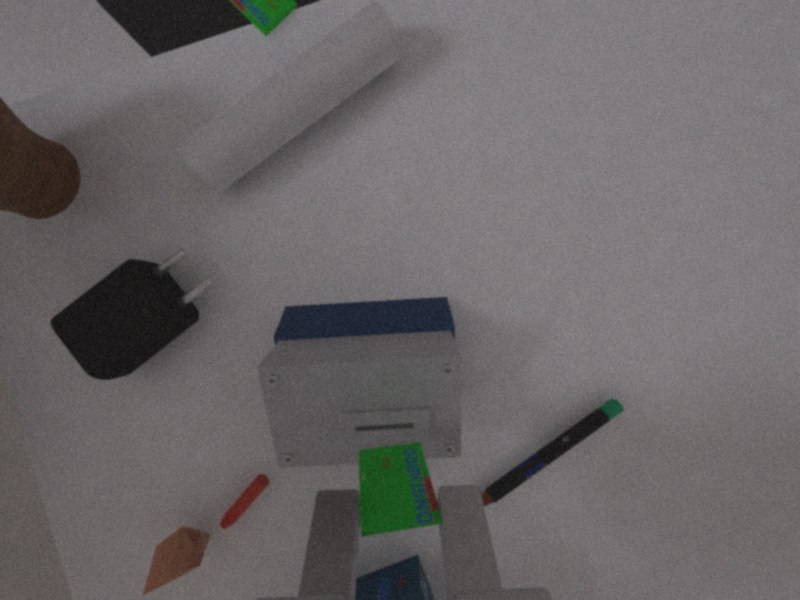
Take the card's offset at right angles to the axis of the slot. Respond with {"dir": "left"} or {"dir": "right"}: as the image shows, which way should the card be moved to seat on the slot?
{"dir": "left"}
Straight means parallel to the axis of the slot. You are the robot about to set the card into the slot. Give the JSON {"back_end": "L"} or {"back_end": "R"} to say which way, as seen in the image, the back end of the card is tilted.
{"back_end": "R"}
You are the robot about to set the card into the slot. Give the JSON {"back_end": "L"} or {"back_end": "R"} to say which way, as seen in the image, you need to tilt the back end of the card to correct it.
{"back_end": "L"}
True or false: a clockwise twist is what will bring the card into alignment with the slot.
False
